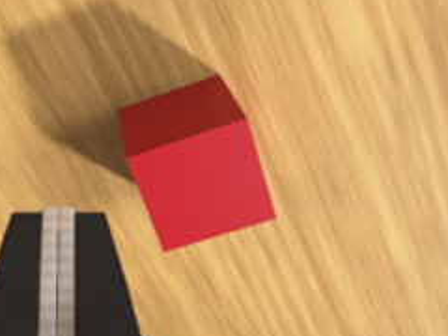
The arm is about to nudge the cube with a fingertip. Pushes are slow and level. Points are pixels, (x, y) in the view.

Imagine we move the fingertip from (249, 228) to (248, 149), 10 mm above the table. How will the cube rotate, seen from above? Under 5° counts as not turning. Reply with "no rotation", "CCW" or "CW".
CCW
